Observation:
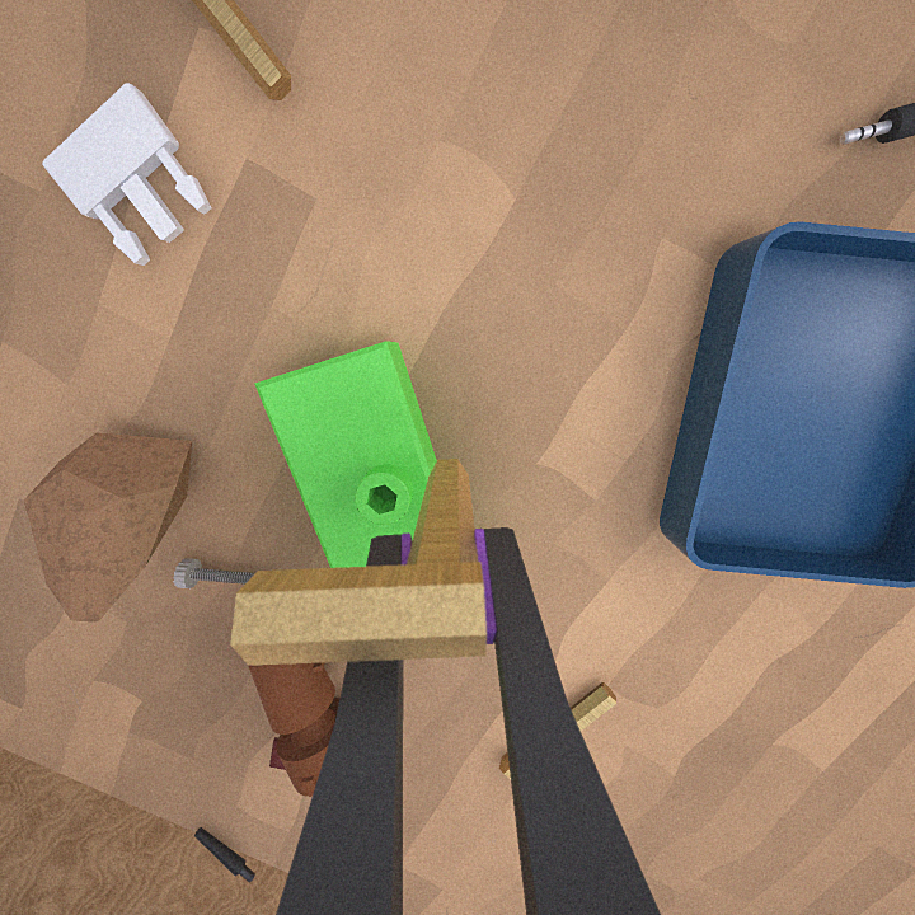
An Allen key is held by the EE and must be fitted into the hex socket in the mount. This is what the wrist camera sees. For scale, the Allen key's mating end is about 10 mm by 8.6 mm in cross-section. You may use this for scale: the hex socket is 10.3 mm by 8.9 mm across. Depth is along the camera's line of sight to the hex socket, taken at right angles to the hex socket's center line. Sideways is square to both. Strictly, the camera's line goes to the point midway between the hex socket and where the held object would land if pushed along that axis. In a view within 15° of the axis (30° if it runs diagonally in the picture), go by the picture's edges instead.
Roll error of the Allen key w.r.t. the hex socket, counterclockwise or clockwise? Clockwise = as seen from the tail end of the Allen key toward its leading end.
Clockwise

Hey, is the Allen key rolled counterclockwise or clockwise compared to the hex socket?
Clockwise

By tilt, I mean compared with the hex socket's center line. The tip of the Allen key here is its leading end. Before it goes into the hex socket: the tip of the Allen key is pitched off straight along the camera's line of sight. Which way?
Away from the lens

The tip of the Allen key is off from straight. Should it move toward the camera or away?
toward

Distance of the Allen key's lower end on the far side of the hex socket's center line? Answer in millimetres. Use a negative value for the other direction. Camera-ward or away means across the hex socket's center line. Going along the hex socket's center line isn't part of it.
-22.4

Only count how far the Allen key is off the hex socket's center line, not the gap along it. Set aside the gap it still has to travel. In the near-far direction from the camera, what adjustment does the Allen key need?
Move it farther from the camera.

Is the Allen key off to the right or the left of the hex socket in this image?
The right

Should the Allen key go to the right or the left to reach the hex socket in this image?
The left

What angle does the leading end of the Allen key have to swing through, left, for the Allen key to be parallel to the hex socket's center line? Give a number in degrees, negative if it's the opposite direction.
-0.3

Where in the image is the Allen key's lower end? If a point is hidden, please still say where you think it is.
(448, 475)

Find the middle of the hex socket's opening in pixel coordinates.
(382, 499)

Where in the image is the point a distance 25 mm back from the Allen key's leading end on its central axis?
(446, 508)

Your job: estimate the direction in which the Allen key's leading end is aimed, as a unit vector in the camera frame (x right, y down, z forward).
[0.00, -0.21, 0.98]

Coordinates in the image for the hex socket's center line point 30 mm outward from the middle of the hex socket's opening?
(359, 540)

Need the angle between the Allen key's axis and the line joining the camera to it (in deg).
14.6

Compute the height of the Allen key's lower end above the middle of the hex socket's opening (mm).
24.8

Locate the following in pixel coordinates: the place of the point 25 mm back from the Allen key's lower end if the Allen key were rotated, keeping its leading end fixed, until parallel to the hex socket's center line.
(443, 512)

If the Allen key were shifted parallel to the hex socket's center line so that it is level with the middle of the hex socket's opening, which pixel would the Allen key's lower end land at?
(451, 452)
